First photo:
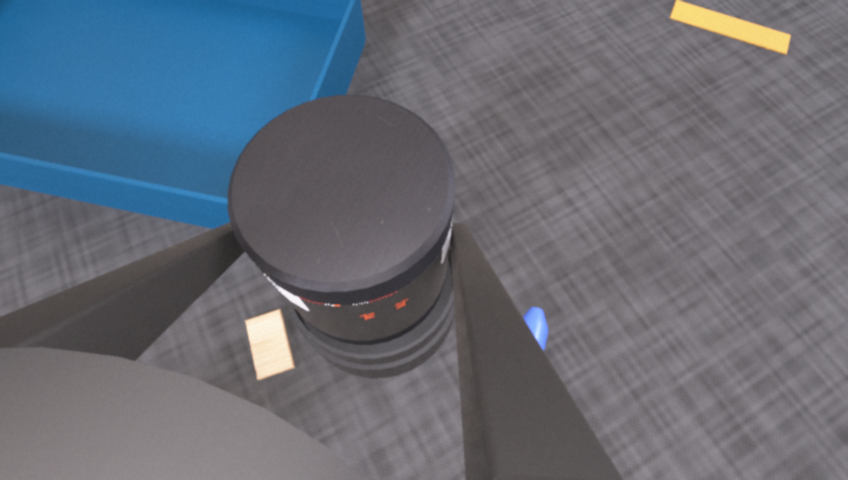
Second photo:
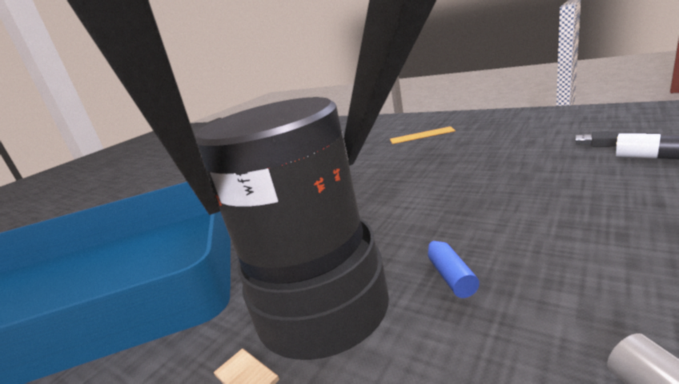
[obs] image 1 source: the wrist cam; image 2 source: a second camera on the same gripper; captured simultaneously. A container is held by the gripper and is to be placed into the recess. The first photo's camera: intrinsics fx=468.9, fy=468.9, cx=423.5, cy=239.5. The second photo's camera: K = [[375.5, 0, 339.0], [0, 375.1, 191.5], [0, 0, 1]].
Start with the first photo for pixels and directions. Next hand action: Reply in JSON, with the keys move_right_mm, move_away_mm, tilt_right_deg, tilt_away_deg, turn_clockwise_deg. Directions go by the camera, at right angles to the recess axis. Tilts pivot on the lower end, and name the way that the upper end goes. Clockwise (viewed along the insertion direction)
{"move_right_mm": 0.9, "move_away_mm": -1.3, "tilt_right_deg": 0, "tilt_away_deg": 0, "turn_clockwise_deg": 0}
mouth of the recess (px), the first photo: (371, 270)
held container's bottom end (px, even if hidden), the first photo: (368, 268)
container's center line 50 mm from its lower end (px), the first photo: (351, 213)
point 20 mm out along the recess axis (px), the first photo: (366, 252)
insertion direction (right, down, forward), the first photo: [0.00, 0.41, 0.91]
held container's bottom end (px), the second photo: (302, 245)
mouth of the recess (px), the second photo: (305, 246)
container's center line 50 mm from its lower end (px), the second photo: (277, 157)
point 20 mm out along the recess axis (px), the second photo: (296, 213)
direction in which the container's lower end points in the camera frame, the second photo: [0.20, 0.89, 0.41]
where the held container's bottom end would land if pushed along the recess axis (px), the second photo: (302, 246)
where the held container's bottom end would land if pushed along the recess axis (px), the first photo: (368, 268)
